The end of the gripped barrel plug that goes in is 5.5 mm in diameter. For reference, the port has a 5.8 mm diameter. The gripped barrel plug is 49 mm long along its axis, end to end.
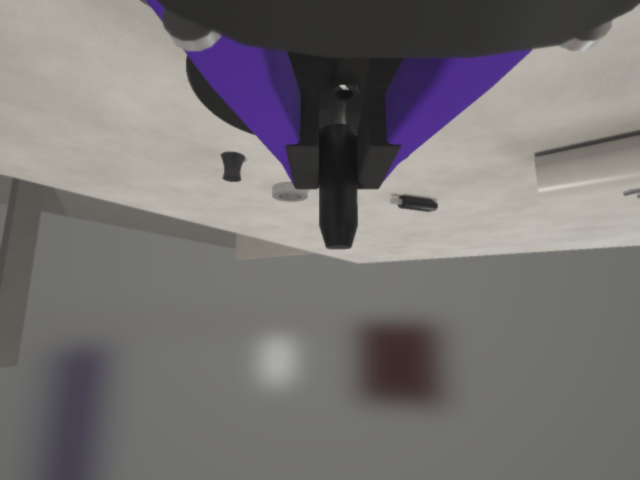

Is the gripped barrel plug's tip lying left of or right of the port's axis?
Left

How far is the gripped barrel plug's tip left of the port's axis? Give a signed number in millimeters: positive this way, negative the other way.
2

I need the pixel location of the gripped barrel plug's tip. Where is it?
(337, 102)

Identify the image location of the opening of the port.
(344, 94)

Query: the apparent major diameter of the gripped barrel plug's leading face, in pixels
11 px

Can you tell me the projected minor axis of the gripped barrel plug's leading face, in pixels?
6 px

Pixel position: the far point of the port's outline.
(344, 99)

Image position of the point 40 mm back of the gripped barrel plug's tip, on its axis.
(338, 218)

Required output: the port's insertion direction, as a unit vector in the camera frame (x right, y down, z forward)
[0.00, -0.98, 0.18]

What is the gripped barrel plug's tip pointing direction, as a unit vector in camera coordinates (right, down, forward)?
[0.00, -0.98, 0.18]

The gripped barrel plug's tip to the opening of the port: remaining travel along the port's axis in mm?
3 mm

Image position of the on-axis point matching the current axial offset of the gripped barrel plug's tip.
(344, 103)

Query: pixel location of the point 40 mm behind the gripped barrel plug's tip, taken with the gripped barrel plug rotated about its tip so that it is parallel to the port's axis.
(338, 218)

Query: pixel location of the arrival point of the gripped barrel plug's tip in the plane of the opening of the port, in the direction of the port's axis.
(337, 93)

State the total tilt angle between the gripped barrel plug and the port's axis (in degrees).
0 degrees
